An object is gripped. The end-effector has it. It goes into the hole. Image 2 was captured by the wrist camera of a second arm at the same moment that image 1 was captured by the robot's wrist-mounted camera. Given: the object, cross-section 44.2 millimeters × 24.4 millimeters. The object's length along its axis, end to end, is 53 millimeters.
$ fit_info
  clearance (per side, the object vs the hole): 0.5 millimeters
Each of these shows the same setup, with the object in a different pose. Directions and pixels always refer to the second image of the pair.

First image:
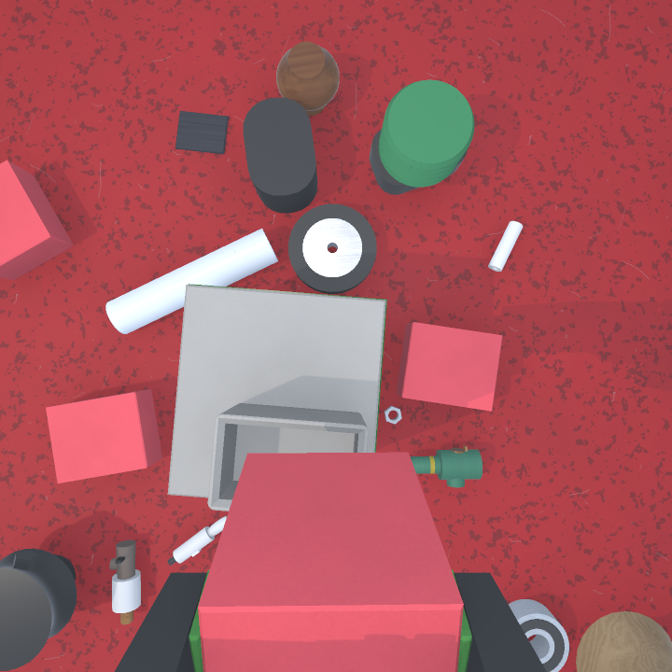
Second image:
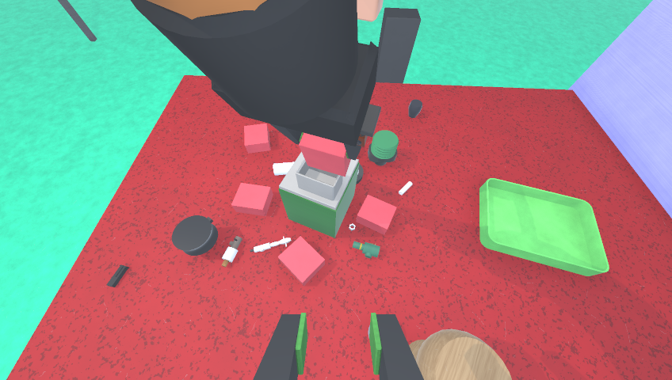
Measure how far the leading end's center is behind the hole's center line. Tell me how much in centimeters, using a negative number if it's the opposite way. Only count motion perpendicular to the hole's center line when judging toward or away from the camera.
-0.6
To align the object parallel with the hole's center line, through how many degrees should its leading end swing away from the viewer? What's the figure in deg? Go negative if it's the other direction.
-15.5
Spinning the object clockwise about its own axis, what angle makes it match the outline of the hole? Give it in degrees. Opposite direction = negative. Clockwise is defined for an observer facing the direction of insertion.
+4.5
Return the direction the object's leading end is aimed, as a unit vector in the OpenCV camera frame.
[0.04, 0.27, 0.96]
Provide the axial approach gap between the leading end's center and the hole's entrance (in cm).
2.3 cm

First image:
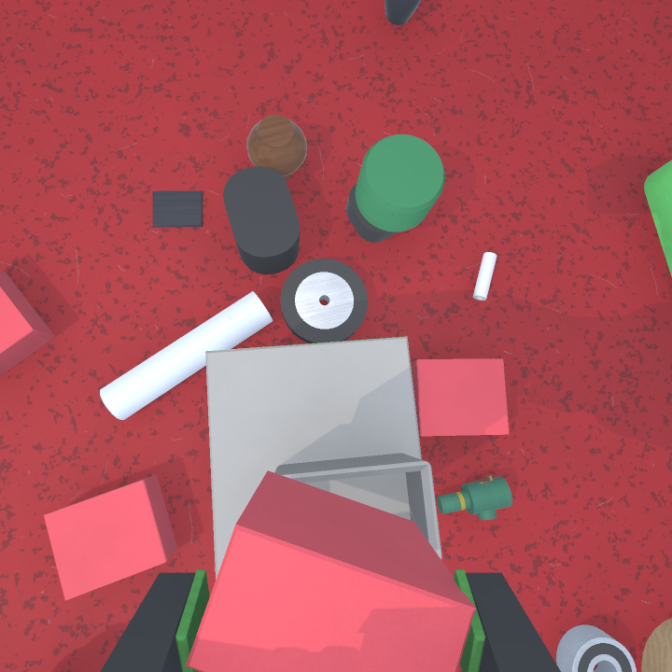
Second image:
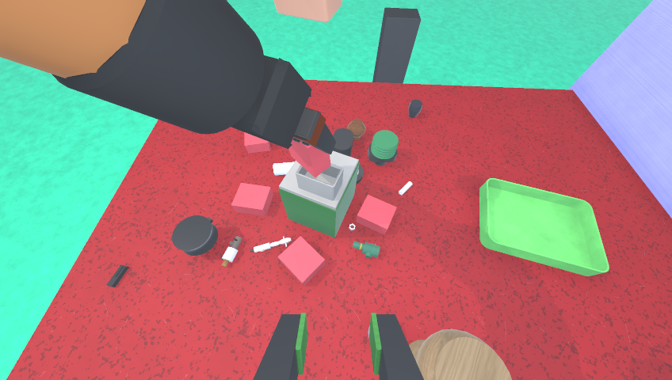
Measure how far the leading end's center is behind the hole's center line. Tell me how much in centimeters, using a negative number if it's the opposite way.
+0.5
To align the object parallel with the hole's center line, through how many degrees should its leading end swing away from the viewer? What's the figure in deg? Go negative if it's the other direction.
-1.3
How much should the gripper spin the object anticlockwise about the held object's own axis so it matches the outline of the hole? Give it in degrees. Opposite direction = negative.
+23.9
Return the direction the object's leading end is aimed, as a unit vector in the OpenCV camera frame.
[0.05, 0.50, 0.87]
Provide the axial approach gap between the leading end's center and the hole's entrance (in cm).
1.3 cm

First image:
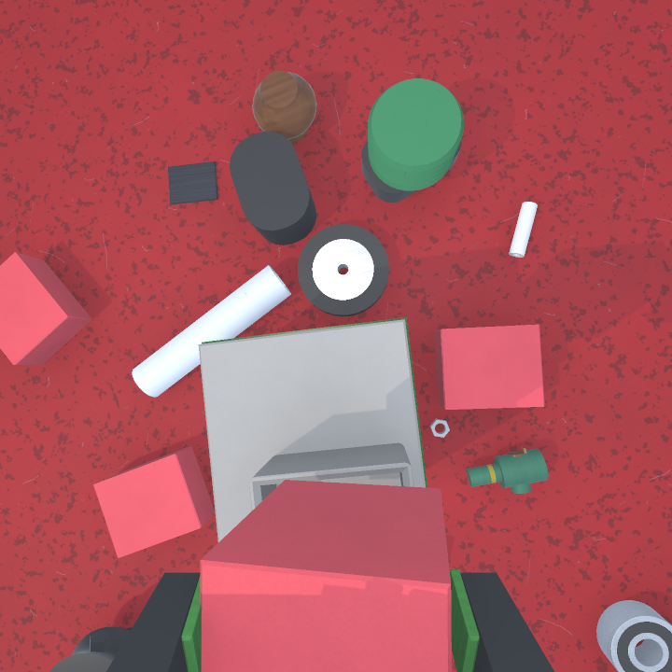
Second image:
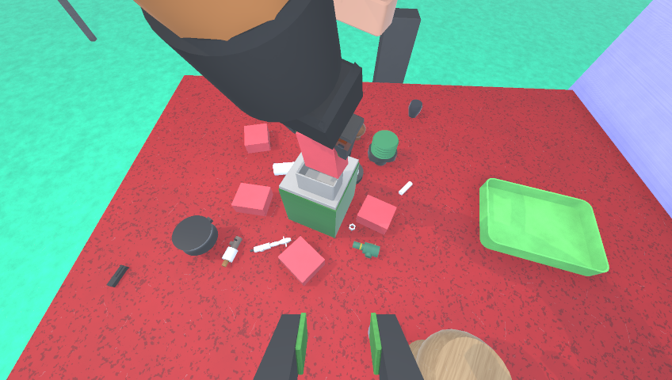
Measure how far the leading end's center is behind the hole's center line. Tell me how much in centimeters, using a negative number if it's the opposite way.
-0.2
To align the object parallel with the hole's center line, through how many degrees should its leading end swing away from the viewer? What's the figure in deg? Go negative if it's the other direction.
+2.5
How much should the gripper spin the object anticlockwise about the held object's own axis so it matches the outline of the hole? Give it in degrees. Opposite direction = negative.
+6.5
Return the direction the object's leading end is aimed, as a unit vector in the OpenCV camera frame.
[0.08, 0.55, 0.83]
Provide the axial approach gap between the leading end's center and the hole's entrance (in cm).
1.2 cm

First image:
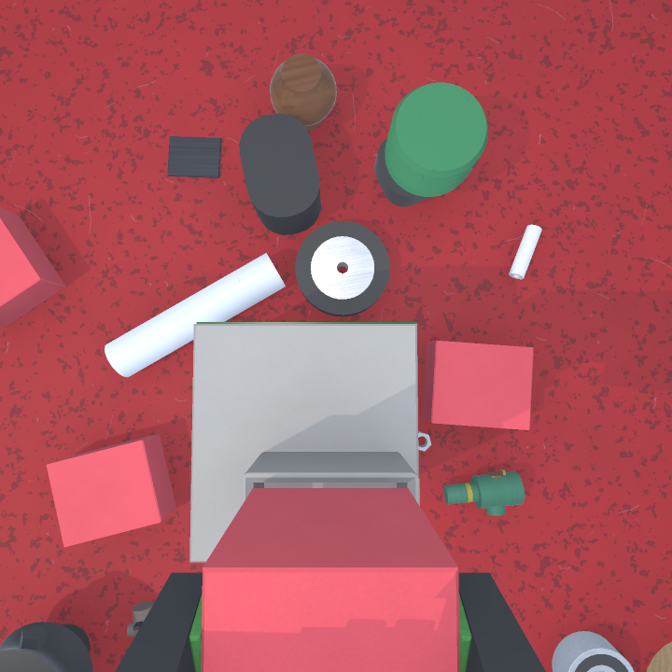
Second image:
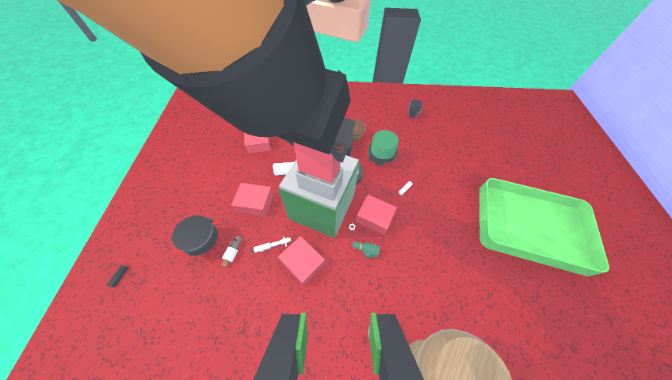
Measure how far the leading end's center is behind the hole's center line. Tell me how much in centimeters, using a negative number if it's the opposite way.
0.0
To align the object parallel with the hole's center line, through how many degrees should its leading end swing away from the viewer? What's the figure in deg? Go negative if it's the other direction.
0.0
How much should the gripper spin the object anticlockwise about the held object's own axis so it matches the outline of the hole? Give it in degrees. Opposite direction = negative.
0.0
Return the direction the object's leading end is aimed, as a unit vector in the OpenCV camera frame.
[-0.03, 0.52, 0.85]
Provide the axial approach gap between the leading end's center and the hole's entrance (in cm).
0.1 cm

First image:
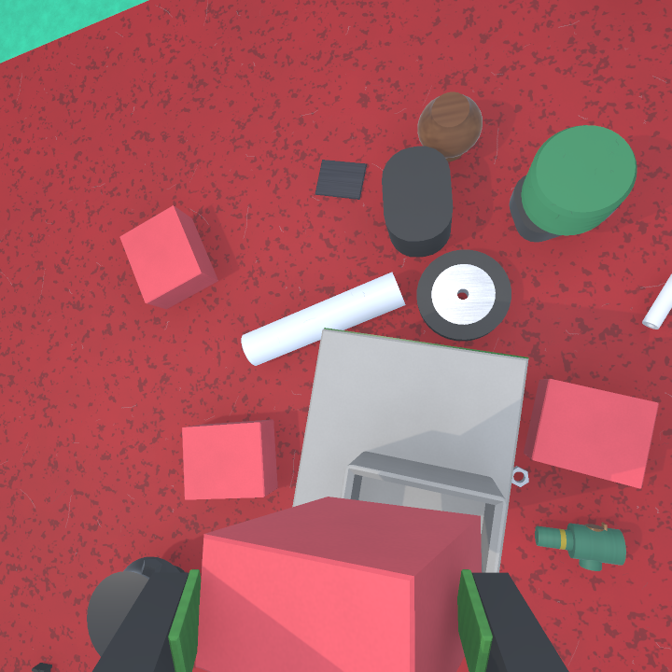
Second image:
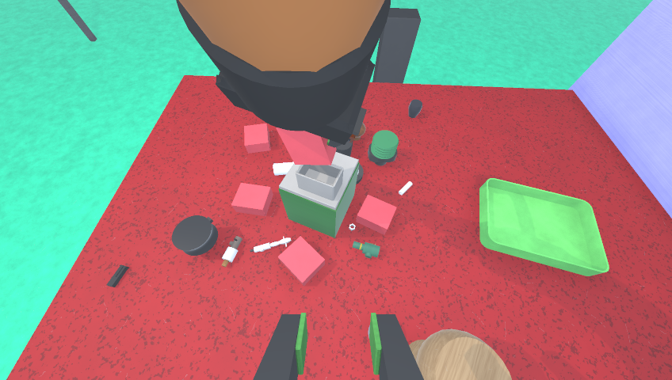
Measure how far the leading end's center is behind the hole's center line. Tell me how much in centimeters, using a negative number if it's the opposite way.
+0.2
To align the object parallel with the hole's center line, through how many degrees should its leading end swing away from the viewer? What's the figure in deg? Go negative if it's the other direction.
+8.5
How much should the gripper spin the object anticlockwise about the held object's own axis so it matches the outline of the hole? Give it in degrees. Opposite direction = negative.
-9.4
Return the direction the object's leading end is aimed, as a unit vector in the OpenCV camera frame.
[0.23, 0.61, 0.76]
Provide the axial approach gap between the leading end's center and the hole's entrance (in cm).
2.2 cm
